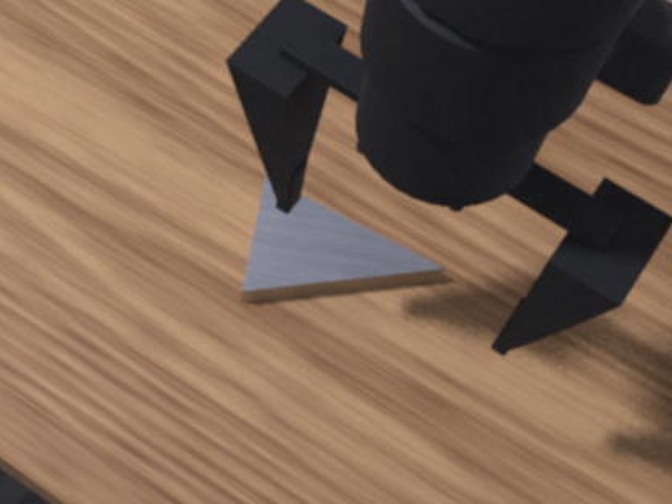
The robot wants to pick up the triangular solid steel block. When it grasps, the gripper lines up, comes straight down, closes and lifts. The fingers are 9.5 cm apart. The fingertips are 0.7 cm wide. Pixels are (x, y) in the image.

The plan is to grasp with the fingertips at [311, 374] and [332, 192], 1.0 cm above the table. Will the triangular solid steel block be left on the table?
No.
